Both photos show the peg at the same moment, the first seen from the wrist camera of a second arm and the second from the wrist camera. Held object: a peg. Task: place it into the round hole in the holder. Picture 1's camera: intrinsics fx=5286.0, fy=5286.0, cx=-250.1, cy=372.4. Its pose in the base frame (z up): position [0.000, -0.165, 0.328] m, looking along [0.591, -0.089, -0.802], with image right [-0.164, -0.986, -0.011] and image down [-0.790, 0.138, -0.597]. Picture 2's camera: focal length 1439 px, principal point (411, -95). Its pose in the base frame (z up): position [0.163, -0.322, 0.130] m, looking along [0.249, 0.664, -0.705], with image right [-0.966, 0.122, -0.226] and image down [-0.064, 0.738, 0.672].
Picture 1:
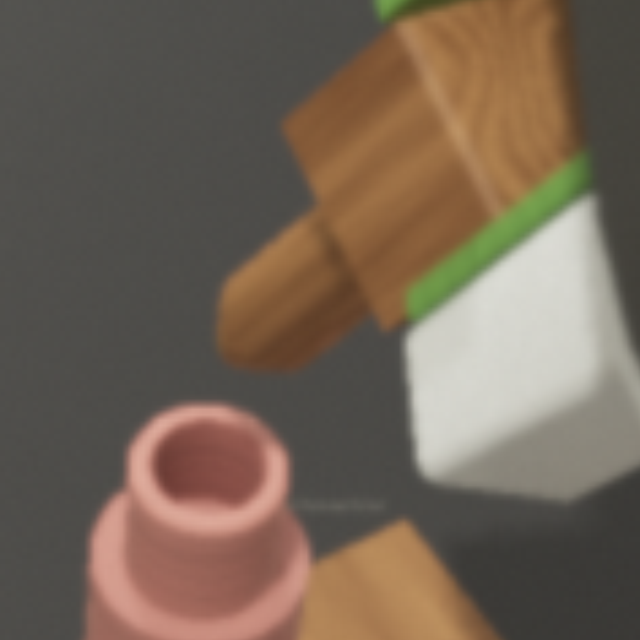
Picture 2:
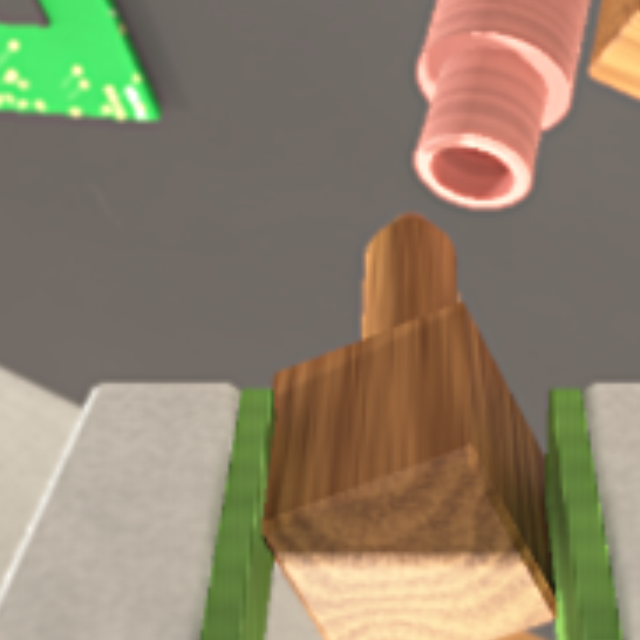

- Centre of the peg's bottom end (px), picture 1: (238, 346)
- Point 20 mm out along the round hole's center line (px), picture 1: (228, 271)
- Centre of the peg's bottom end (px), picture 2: (411, 229)

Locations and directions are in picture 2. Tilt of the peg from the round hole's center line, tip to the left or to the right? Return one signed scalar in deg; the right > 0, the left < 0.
-9
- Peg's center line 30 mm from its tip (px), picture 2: (411, 497)

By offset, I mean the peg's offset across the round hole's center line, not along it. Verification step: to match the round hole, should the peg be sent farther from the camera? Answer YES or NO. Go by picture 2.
YES

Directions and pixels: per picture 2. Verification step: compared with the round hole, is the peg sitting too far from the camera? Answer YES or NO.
NO
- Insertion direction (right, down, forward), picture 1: [0.01, 0.60, 0.80]

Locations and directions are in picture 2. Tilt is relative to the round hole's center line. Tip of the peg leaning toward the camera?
No

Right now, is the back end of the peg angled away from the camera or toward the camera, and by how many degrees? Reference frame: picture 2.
Toward the camera, 25 degrees
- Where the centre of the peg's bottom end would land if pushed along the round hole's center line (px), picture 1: (230, 419)
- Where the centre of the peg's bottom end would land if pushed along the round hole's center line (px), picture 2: (431, 154)
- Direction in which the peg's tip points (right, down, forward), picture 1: [-0.40, 0.38, 0.83]

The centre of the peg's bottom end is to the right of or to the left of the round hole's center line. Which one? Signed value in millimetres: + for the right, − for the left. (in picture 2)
-3.8

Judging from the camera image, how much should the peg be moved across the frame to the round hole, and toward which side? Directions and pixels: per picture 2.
3.8 mm toward the right
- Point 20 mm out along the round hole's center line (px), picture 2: (420, 385)
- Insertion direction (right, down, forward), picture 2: [0.23, -0.67, 0.71]
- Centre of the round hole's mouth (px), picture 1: (209, 466)
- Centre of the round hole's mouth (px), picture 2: (471, 173)
